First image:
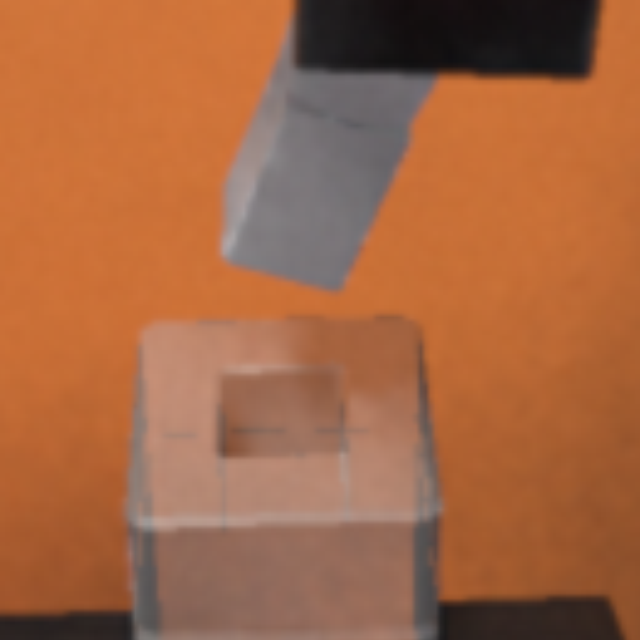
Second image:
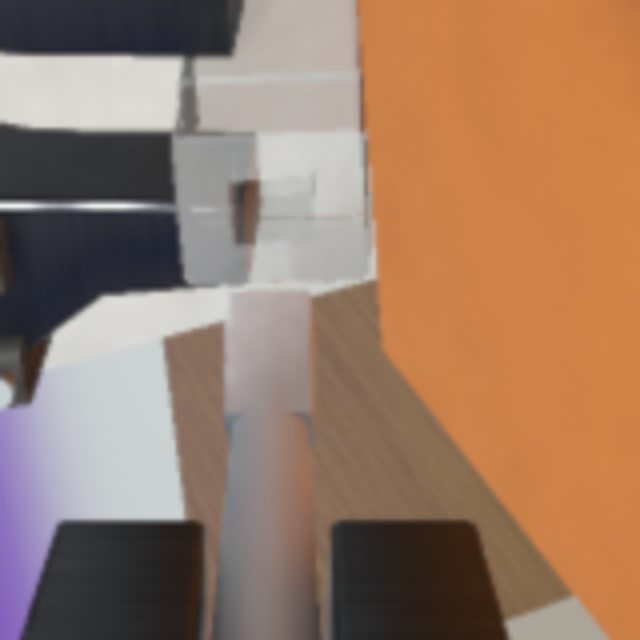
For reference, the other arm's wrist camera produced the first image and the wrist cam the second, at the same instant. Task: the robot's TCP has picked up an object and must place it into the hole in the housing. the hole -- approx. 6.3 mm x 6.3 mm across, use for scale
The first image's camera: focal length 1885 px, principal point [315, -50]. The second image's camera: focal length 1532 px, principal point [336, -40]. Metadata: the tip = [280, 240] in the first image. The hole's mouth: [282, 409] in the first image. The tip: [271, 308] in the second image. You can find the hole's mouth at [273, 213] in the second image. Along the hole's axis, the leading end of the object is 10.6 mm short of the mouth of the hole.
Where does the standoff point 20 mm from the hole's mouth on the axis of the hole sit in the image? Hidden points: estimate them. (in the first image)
[274, 74]
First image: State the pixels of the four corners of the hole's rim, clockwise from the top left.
[220, 369], [341, 366], [346, 450], [219, 454]
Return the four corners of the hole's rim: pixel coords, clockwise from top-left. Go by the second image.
[231, 183], [312, 180], [314, 243], [236, 246]
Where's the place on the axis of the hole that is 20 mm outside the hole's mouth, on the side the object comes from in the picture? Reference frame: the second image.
[270, 404]
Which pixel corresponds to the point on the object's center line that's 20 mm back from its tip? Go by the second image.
[266, 591]
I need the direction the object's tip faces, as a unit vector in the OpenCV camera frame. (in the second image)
[-0.01, -0.77, 0.63]
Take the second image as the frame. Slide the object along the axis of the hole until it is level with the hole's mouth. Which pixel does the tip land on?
[272, 214]
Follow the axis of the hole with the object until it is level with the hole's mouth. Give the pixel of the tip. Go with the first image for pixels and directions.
[283, 409]
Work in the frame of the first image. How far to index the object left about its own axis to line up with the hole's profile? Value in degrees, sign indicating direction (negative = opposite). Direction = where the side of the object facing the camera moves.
0
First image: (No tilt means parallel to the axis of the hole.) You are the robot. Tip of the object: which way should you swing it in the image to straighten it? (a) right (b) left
a
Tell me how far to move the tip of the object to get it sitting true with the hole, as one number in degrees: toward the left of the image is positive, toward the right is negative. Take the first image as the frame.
-21°
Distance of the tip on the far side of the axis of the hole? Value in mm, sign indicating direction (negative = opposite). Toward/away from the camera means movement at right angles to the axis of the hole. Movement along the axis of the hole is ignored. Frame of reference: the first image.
-0.1
